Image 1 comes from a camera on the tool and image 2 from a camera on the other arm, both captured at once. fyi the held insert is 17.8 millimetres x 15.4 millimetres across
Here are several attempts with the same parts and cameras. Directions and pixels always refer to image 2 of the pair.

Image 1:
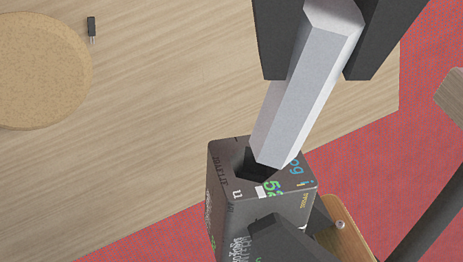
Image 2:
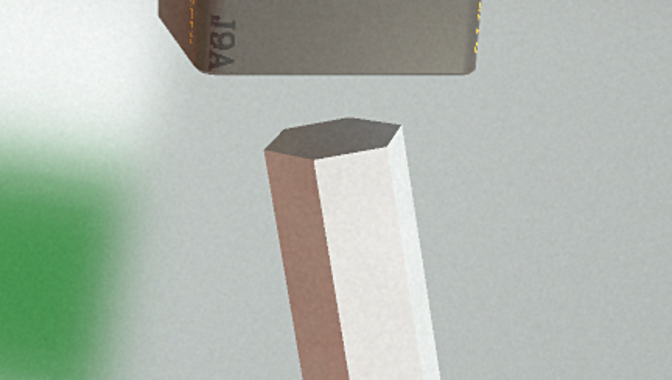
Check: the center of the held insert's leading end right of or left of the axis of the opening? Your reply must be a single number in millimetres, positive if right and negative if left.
+5.6
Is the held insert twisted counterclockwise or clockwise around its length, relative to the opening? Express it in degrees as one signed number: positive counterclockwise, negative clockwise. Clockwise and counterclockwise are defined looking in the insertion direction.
+1.1
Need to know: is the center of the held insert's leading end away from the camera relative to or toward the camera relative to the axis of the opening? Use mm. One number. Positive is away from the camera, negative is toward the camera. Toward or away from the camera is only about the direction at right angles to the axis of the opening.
-3.0
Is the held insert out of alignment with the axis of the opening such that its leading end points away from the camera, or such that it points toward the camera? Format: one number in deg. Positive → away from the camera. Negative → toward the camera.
+0.1
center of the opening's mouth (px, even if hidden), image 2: (292,36)
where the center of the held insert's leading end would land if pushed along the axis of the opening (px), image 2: (337,43)

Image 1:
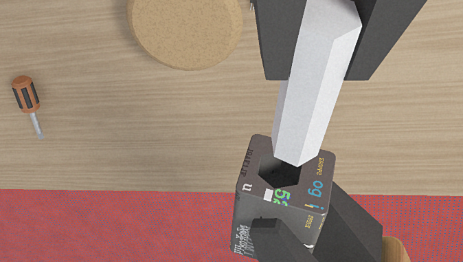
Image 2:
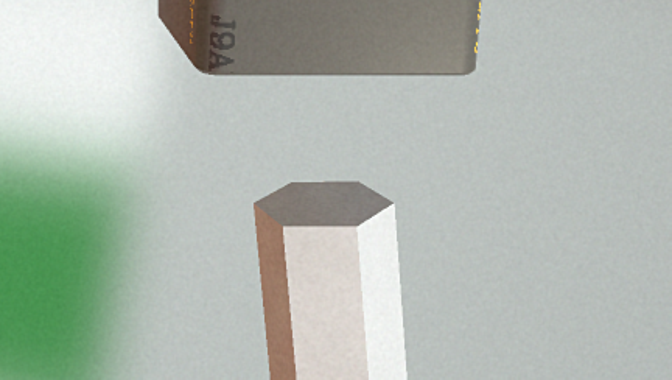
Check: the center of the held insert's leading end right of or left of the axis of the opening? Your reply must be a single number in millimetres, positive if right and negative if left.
+4.8
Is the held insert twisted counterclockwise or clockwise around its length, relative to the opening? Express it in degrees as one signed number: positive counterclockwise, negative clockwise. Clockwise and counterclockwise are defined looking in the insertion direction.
+19.0
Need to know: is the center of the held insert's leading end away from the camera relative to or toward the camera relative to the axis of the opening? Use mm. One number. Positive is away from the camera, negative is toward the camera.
-2.1
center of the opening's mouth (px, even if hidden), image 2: (292,36)
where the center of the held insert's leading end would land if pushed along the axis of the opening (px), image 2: (331,42)

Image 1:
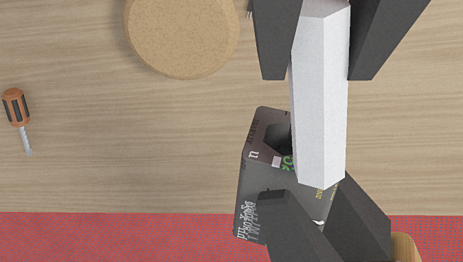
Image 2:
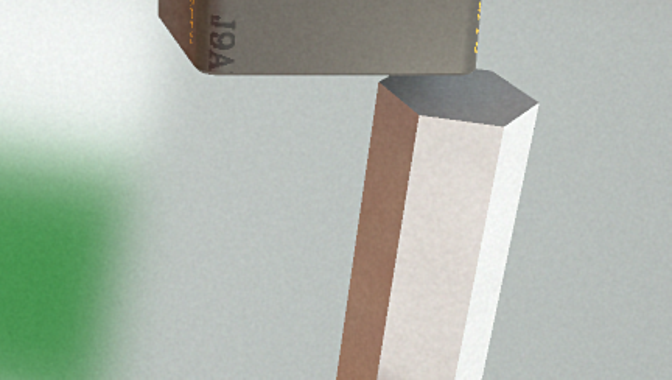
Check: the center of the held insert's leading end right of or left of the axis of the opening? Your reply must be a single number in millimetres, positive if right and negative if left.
+19.7
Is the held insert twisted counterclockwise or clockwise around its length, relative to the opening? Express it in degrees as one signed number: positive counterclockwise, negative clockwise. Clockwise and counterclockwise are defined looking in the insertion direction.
+18.5
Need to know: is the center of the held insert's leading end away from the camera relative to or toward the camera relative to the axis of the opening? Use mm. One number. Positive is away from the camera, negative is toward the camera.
-6.7
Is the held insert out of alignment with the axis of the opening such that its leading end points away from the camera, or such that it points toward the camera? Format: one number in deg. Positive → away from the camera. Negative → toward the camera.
-10.6
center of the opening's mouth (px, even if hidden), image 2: (292,36)
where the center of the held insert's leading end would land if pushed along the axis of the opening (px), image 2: (459,59)

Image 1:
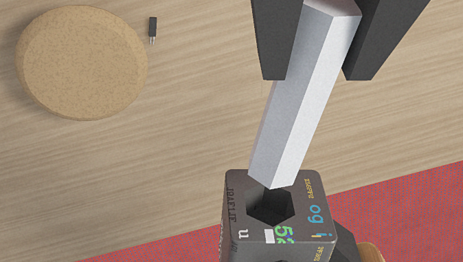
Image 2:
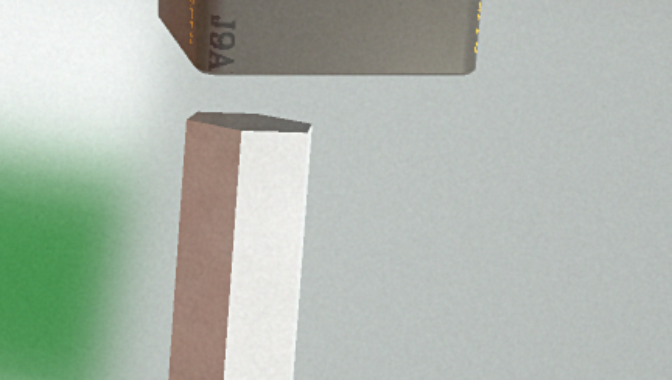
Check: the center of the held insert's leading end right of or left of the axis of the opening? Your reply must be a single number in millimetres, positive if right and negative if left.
-5.0
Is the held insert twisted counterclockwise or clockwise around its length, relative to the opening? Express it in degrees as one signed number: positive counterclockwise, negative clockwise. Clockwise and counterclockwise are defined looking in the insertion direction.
-10.2
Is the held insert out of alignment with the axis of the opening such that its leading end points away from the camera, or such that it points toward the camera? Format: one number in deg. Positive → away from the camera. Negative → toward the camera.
+8.6
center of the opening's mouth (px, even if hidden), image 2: (292,36)
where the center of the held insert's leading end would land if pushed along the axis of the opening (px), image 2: (253,35)
